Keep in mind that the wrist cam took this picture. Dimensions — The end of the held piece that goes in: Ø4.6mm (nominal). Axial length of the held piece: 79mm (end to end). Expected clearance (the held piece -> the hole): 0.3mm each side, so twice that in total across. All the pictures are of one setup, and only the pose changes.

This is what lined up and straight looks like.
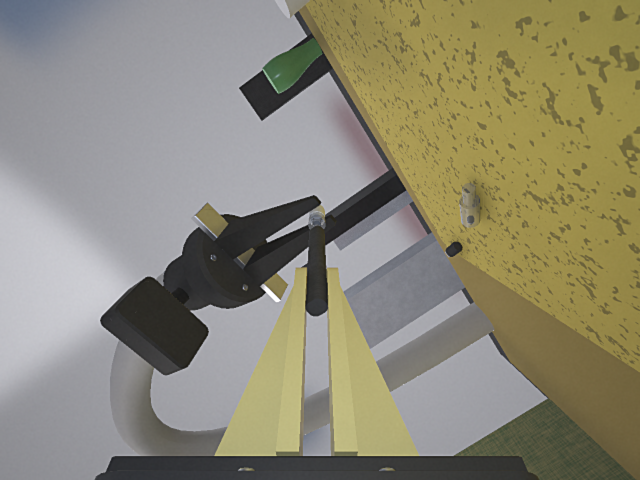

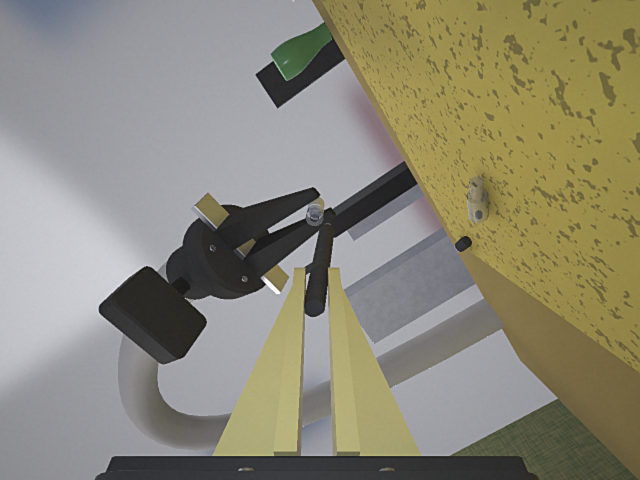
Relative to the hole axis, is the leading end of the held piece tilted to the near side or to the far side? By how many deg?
0°
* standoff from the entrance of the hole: 1 mm

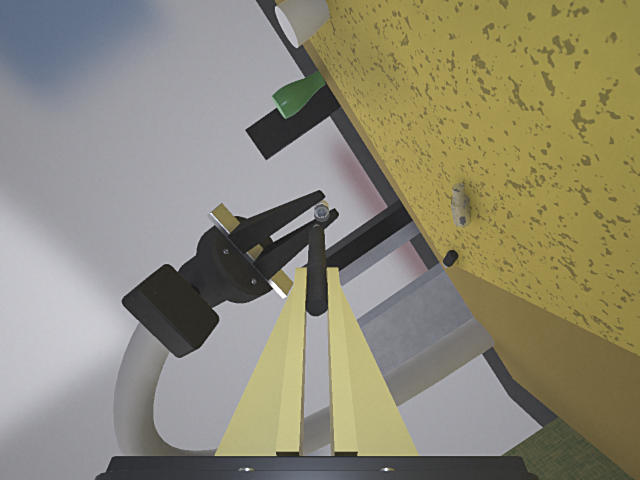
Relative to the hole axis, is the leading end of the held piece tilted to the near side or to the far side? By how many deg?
near side, 7°
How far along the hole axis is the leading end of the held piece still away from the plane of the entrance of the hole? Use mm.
Unclear from this far: roughly 27 to 52 mm. A closer look would help.

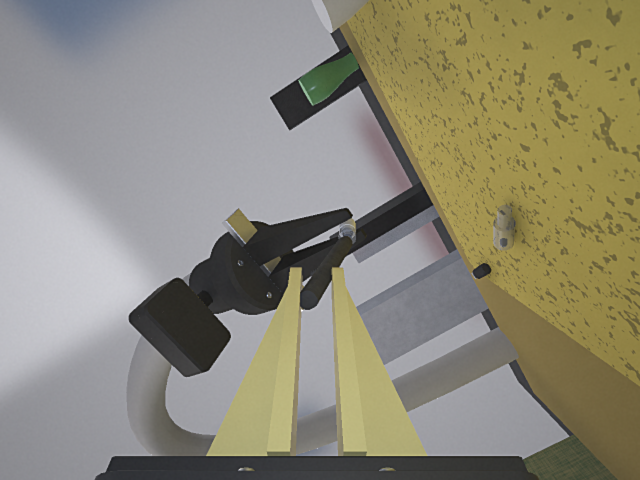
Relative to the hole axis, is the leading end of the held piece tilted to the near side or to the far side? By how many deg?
far side, 6°
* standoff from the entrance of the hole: 2 mm

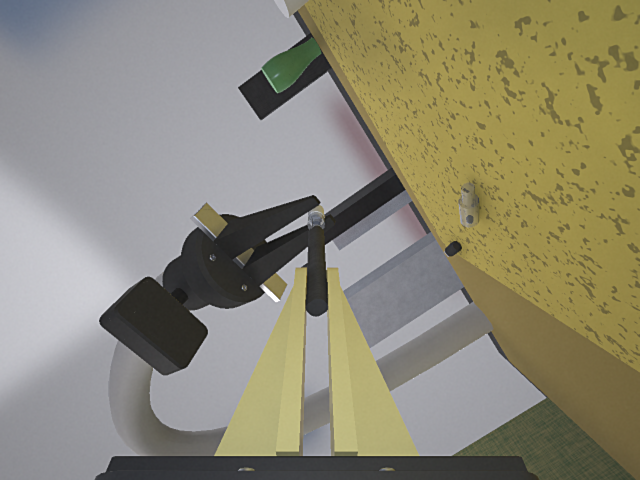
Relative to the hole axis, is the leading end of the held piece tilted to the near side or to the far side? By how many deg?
0°
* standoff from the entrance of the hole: 5 mm

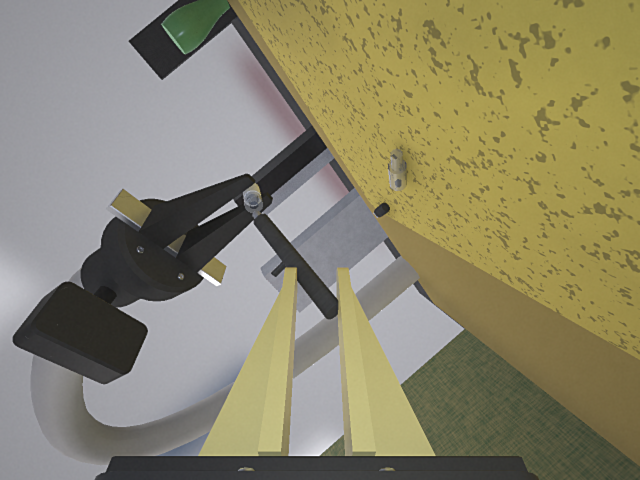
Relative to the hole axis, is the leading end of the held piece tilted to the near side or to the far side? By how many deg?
near side, 10°
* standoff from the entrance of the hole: 11 mm

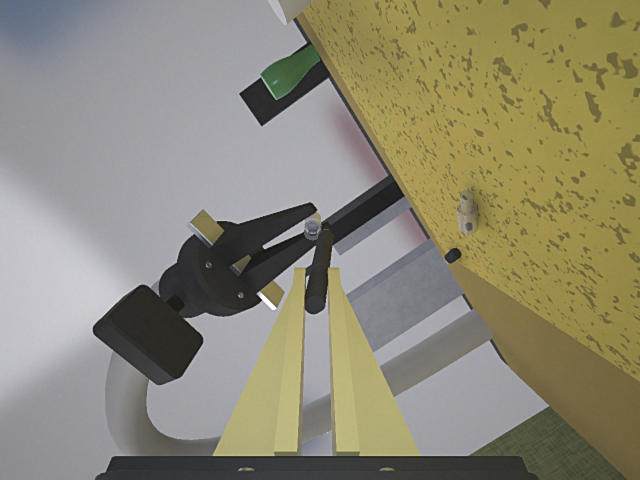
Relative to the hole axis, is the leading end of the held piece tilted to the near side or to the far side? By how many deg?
far side, 2°
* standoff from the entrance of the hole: 0 mm

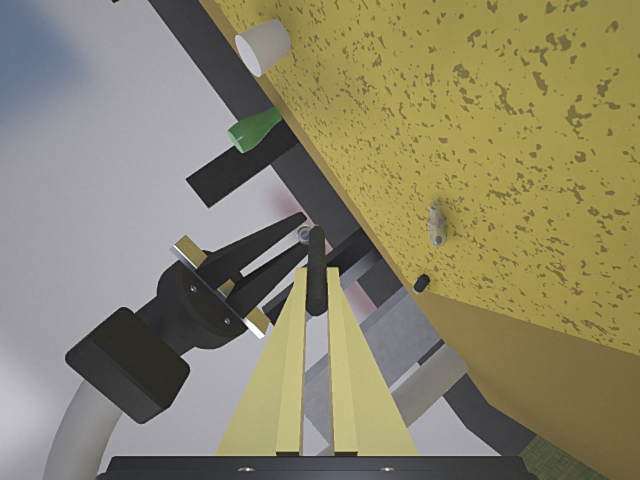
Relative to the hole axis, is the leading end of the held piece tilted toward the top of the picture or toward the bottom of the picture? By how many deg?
up, 14°
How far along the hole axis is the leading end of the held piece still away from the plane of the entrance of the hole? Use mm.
Unclear when looking along the axis: roughly 5 to 28 mm. A side view would settle it.
